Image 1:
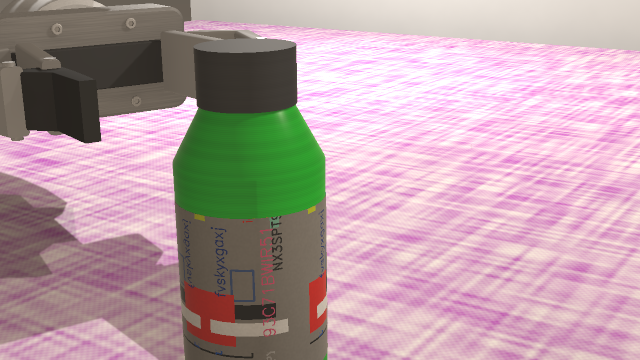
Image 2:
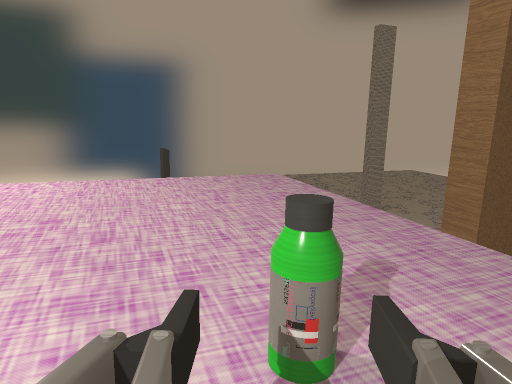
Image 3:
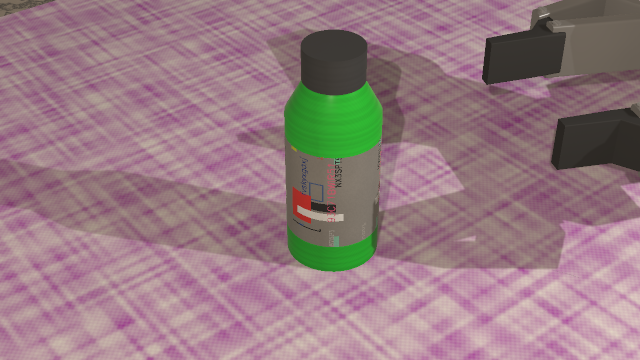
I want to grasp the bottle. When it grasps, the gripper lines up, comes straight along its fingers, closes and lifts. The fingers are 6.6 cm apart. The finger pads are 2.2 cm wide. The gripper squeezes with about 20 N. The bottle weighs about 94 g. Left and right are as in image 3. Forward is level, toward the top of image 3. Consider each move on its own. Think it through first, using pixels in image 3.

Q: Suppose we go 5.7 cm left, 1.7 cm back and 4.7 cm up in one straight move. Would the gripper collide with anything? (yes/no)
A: Path of the gripper's tip: (520, 100) to (396, 22)
Height above the table: 7.6 cm to 12.3 cm
Nothing is in the way.
Answer: no

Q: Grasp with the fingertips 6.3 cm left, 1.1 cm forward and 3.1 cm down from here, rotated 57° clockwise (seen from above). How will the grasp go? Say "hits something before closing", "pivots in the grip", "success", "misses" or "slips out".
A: Open fingertips: (327, 176) and (415, 116)
Their height above the table: 4.5 cm
Way in: a finger hits the bottle at (354, 170).
Answer: hits something before closing

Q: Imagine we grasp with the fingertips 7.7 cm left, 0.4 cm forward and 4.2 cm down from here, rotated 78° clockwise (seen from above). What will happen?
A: Open fingertips: (280, 192) and (403, 153)
Their height above the table: 3.4 cm
Way in: clear.
The fingers overlap it by 2.7 cm from their tips.
Width at the pads: 4.2 cm
Once gripped, the pads press on it head-on.
Weight: about 94 g
Center of mass: (333, 162)
The pads can hold that.
Answer: It's held firmly, and lifts cleanly.
